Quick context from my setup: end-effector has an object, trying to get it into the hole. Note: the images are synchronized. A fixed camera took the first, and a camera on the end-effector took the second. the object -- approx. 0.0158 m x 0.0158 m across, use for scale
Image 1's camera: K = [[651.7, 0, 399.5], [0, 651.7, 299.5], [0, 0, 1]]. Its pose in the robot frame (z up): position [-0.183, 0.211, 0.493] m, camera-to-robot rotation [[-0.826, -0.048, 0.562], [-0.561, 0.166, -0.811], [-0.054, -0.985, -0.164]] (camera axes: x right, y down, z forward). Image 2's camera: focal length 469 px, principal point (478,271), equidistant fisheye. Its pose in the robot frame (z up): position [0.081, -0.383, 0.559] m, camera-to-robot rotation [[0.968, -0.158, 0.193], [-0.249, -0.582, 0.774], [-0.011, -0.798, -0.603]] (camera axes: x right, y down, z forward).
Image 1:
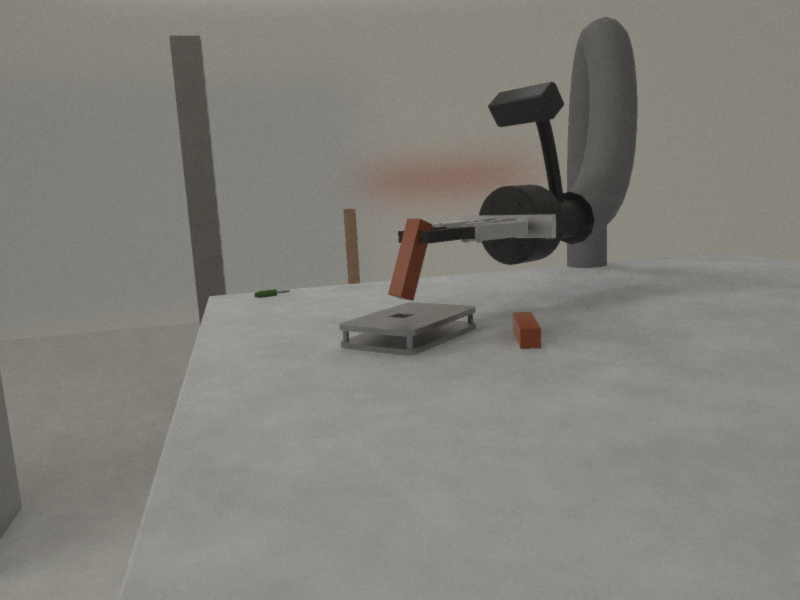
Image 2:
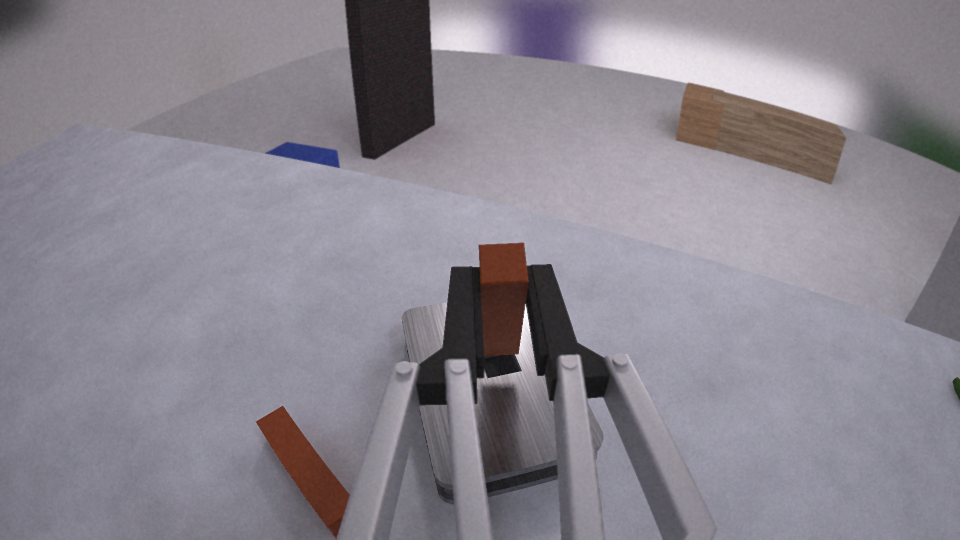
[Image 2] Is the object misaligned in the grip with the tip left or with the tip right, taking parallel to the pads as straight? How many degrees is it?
Right, 2 degrees
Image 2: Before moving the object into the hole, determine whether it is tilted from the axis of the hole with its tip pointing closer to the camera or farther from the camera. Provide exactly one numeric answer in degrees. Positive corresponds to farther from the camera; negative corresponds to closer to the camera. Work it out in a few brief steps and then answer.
If it were straight, the object would be seen about 45° from end-on
It's seen about 22° from end-on
Its rear end leans 45 - 22 = 23° closer to the camera, so its tip points farther from the camera
=> 23
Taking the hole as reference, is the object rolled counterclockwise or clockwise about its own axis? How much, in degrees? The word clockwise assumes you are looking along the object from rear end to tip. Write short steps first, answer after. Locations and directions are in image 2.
Across its tip, its midline runs from (484,340) to (516,338)
Matched to the hole, that would run from (484,343) to (515,335)
So it's rolled about 13° clockwise
=> Clockwise, 13 degrees
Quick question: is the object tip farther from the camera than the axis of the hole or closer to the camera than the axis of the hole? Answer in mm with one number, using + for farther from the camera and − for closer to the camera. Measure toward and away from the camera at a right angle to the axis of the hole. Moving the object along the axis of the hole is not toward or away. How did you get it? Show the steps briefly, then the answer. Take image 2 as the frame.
Image 2: tip at (500,339), hole at (499,361)
Image 1: tip at (400,297), hole at (401,315)
Let g be the gap along the axis, d the offset away from image 2's camera, and s the offset to the right in image 2
s ≈ 0.0 mm
In image 2 it looks 10.3 mm out along the axis: 0.67 g + 0.74 d = 10.3
In image 1 it looks 15.0 mm out along the axis: 0.98 g - 0.11 d + 0.15 s = 15.0
Solving: g = 15.3 mm, d = 0.1 mm
=> 0.1
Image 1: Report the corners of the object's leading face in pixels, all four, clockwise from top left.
(388,294), (400,296), (412,300), (400,298)
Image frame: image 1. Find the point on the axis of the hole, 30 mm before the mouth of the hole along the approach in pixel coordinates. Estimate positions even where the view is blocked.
(399,280)
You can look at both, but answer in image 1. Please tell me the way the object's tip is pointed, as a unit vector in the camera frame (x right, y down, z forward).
[-0.25, 0.97, -0.08]
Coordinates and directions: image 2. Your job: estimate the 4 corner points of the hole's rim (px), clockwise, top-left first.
(479,353), (510,347), (520,370), (488,377)
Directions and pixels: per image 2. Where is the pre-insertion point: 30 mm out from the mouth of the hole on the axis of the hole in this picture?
(501,316)
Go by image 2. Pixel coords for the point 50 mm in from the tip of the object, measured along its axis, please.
(502,287)
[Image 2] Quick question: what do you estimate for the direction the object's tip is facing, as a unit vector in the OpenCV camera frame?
[0.03, 0.51, 0.86]
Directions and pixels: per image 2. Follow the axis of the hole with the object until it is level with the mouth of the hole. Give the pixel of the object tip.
(499,361)
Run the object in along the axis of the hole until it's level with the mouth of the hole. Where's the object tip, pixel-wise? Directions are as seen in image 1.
(401,315)
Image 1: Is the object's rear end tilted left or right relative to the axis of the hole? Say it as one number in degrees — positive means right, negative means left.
17
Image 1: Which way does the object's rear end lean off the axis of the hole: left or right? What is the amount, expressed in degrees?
Right, 17 degrees
